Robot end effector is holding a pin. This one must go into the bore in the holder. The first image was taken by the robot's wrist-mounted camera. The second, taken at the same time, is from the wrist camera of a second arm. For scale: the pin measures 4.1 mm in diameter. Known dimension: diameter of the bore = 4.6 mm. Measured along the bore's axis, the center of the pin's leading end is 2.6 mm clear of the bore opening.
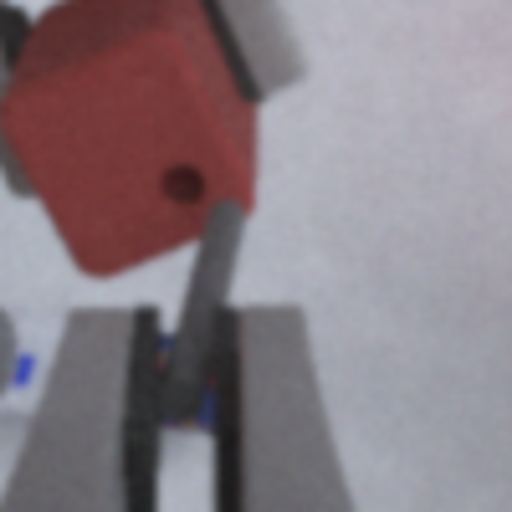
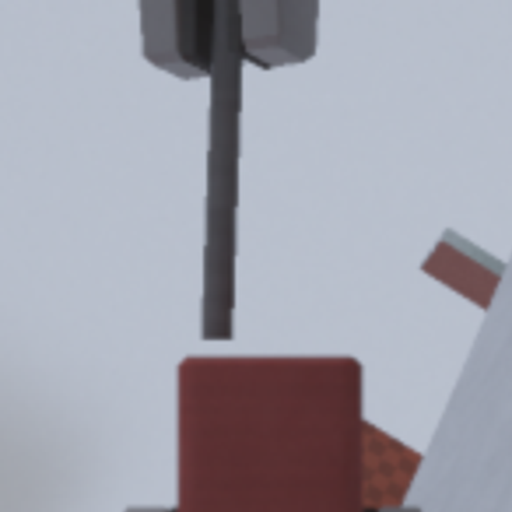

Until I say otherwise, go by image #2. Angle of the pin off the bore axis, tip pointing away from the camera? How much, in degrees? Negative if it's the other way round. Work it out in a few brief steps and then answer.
Tip at (217, 340)
30 mm back along its center line: (225, 105)
If it were straight, that would be at (218, 108)
The difference has a component of 3.5 px closer to the camera
At about 1.67 px/mm, that's 3.5 / 1.67 = 2.1 mm
Its back end leans asin(2.1 / 30) = 4° that way, so its tip points farther from the camera
Answer: 4

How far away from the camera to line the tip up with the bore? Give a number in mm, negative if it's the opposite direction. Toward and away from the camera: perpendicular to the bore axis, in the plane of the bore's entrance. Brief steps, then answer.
Image #2: tip at (217, 340), bore at (240, 360)
Image #1: tip at (226, 217), bore at (182, 185)
Let g be the gap along the axis, d the offset away from image #2's camera, and s the offset to the right in image #2
s ≈ -2.9 mm
In image #2 it looks 2.5 mm out along the axis: 1.0 g - 0.03 d = 2.5
In image #1 it looks 2.7 mm out along the axis: 0.37 g + 0.75 d + 0.55 s = 2.7
Solving: g = 2.6 mm, d = 4.4 mm
Answer: -4.4
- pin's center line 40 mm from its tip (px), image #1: (186, 378)
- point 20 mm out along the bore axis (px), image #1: (172, 263)
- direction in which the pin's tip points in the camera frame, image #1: [0.09, -0.26, 0.96]
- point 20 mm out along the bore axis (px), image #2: (240, 199)
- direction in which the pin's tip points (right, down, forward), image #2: [-0.03, 1.00, 0.02]
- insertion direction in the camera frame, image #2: [0.00, 1.00, -0.05]
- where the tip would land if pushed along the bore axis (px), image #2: (217, 360)
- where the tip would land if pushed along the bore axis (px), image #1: (227, 208)
